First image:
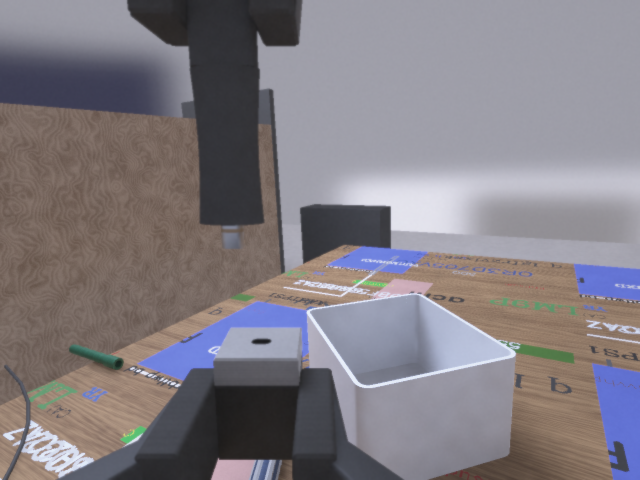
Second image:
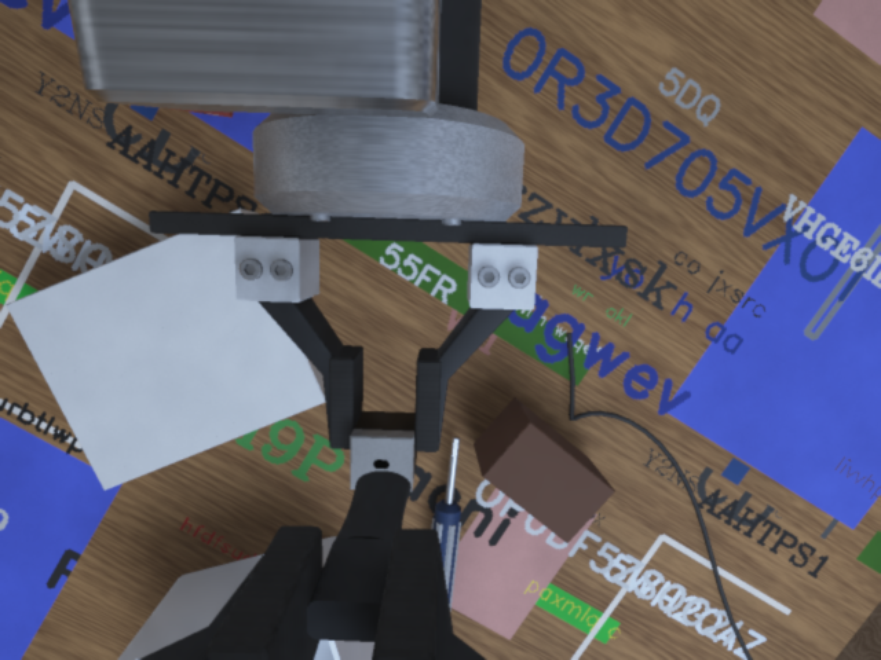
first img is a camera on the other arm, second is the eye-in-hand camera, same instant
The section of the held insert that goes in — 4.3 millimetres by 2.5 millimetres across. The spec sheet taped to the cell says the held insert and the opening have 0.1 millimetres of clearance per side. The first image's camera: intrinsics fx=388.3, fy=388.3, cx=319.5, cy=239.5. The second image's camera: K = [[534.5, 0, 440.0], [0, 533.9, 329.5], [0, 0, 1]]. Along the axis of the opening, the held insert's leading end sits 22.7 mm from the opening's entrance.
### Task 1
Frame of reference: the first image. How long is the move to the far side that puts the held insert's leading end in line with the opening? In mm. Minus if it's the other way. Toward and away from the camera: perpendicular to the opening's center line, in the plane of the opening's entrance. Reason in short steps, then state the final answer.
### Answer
The first image: leading end at (233, 247), opening at (261, 341)
The second image: leading end at (385, 476), opening at (381, 464)
Let g be the gap along the axis, d the offset away from the first image's camera, and s the offset to the right in the first image
s ≈ -4.9 mm
In the first image it looks 17.8 mm out along the axis: 0.9 g + 0.44 d + 0.01 s = 17.8
In the second image it looks 2.3 mm out along the axis: 0.4 g + 0.82 d + 0.41 s = 2.3
Solving: g = 22.7 mm, d = -5.8 mm
=> 5.8
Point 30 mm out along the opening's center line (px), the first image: (256, 205)
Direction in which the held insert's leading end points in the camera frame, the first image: [0.00, 0.98, 0.20]
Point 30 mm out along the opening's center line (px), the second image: (364, 518)
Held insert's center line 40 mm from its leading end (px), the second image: (357, 583)
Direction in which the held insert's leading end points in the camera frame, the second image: [0.01, -0.15, 0.99]
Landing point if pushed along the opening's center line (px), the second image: (395, 441)
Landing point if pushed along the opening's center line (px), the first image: (238, 356)
